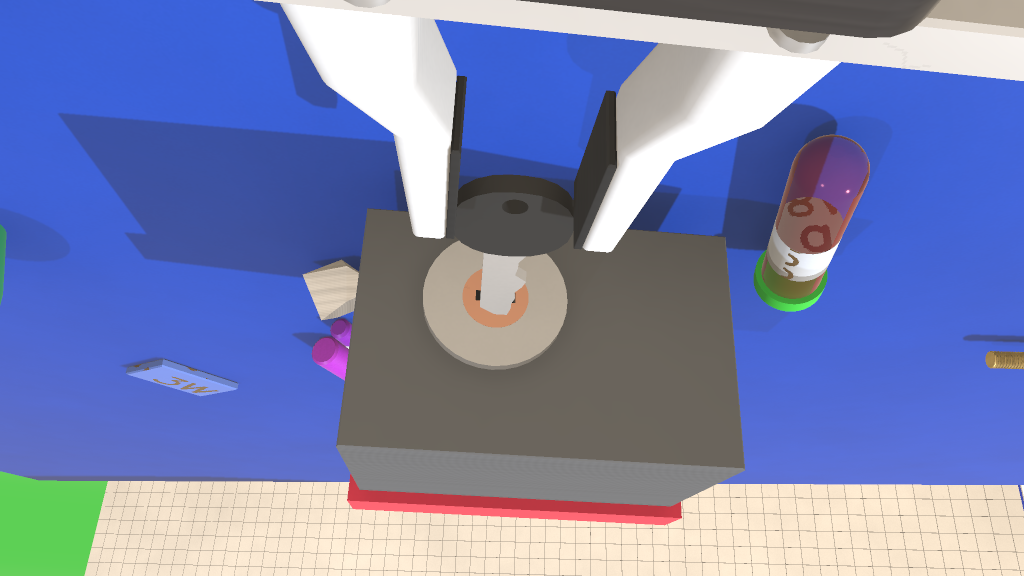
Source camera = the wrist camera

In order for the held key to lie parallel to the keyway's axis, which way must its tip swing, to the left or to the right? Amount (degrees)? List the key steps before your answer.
Tip at (500, 309)
30 mm back along its center line: (510, 232)
If it were straight, that would be at (515, 239)
The difference has a component of 6.4 px to the left
At about 6.21 px/mm, that's 6.4 / 6.21 = 1.0 mm
Its rear end leans asin(1.0 / 30) = 2° that way, so its tip points to the right
Answer: left, 2°
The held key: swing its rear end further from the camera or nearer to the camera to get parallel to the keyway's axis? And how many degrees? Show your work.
Tip at (500, 309)
30 mm back along its center line: (510, 232)
If it were straight, that would be at (515, 239)
The difference has a component of 6.8 px further from the camera
At about 5.49 px/mm, that's 6.8 / 5.49 = 1.2 mm
Its rear end leans asin(1.2 / 30) = 2° that way, so its tip points nearer to the camera
Answer: nearer, 2°
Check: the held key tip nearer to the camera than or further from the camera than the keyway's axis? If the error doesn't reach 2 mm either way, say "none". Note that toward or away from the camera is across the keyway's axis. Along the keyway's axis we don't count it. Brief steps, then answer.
Tip at (500, 309), keyway at (495, 296)
Gap along the axis ≈ 11.8 mm
Pushed straight in, it lands at (496, 330)
Its miss has a component of 33.2 px nearer to the camera
Scale that way ≈ 4.35 px/mm
Offset = 33.2 / 4.35 = 7.6 mm
Answer: nearer
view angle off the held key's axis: 25°
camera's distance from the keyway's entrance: 16.4 cm
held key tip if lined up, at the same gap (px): (500, 273)
